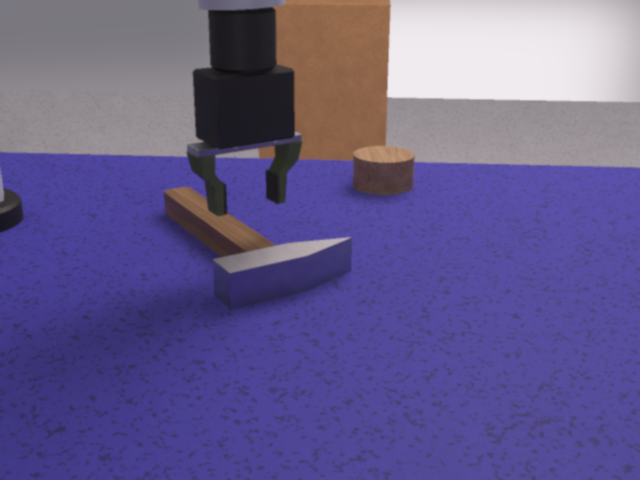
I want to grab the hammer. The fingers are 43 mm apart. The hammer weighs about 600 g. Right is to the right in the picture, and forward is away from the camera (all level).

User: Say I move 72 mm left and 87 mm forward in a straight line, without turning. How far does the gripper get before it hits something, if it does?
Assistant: All the way
